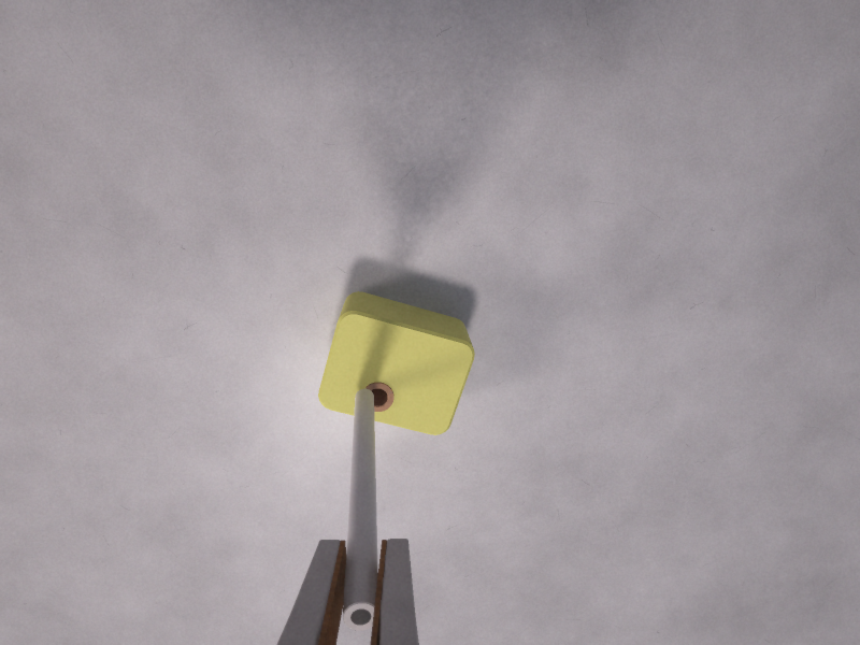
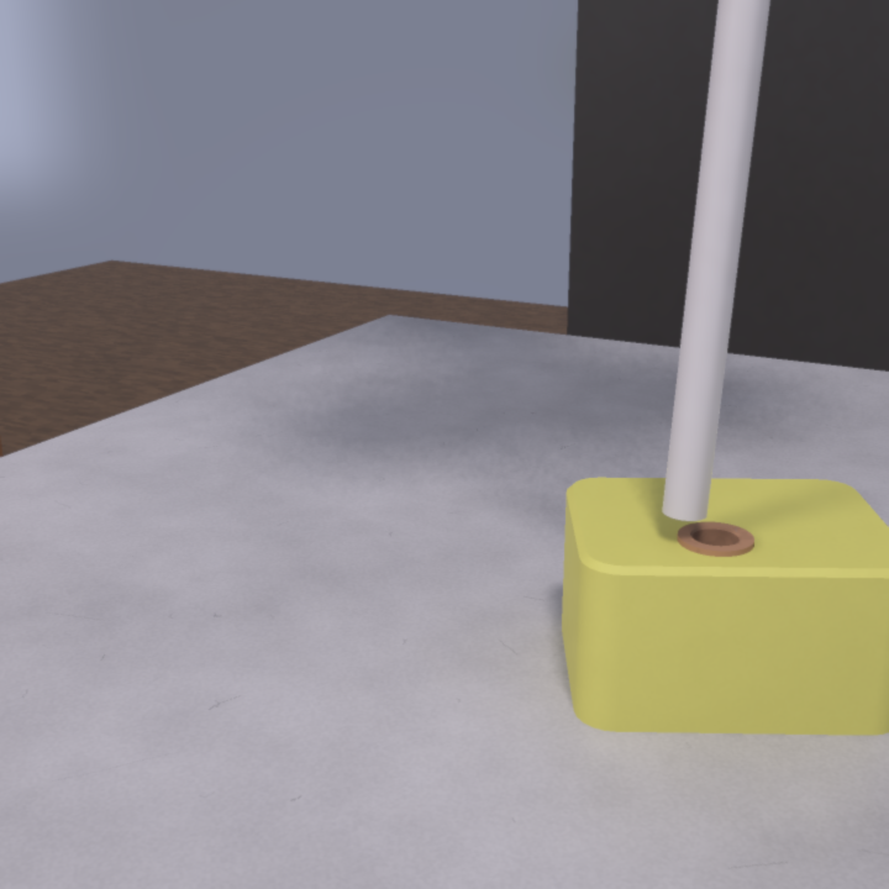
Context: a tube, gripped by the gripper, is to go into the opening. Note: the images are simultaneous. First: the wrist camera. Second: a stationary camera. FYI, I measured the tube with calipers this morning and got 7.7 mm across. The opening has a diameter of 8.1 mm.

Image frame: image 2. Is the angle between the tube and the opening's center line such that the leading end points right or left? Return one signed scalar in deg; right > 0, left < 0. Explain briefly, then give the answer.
Leading end at (684, 513)
50 mm back along its center line: (718, 223)
If it were straight, that would be at (704, 224)
The difference has a component of 13.3 px right
At about 6.34 px/mm, that's 13.3 / 6.34 = 2.1 mm
Its rear end leans asin(2.1 / 50) = 2° that way, so its leading end points left
=> -2
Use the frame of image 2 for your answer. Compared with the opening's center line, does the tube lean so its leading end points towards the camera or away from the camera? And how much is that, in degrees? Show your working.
If it were straight, the tube would be seen about 69° from end-on
It's seen about 71° from end-on
Its rear end leans 71 - 69 = 2° away from the camera, so its leading end points towards the camera
=> 2° towards
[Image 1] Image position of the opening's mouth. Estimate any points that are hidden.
(378, 397)
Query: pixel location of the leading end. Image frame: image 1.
(364, 397)
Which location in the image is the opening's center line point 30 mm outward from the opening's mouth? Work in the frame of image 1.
(374, 434)
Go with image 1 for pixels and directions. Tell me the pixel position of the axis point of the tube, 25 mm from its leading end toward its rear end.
(364, 426)
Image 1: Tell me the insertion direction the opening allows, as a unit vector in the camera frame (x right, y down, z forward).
[-0.05, -0.31, 0.95]
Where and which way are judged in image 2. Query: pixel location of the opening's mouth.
(715, 536)
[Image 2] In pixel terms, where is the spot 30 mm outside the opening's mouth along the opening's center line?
(729, 370)
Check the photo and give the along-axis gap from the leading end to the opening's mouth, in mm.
4.0
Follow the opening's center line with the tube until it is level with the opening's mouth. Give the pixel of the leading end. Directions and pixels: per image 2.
(683, 534)
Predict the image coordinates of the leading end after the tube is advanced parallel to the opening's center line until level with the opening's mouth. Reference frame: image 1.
(365, 393)
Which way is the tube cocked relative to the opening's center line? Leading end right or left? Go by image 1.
left
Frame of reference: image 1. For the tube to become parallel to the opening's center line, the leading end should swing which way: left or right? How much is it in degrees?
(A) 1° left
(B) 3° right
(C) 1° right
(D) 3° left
B
